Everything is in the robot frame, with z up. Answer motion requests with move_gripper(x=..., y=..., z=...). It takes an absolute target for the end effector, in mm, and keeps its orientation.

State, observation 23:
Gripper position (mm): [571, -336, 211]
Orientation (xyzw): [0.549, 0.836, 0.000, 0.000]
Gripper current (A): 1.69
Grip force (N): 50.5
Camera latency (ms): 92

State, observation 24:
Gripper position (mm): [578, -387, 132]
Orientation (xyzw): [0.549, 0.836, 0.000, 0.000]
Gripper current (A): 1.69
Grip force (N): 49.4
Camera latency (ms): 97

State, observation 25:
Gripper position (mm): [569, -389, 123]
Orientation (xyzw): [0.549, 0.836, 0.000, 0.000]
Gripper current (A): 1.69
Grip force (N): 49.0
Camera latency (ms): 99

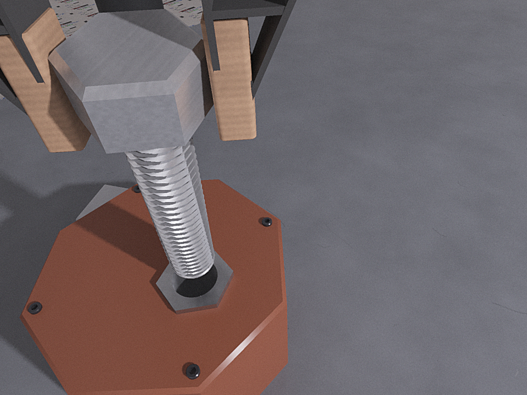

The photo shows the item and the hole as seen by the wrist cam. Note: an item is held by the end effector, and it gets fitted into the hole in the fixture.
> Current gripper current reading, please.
1.69 A
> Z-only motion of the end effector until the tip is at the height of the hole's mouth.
move_gripper(x=569, y=-389, z=115)
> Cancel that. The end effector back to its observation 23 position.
move_gripper(x=571, y=-336, z=211)
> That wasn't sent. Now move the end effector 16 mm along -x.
move_gripper(x=553, y=-389, z=123)
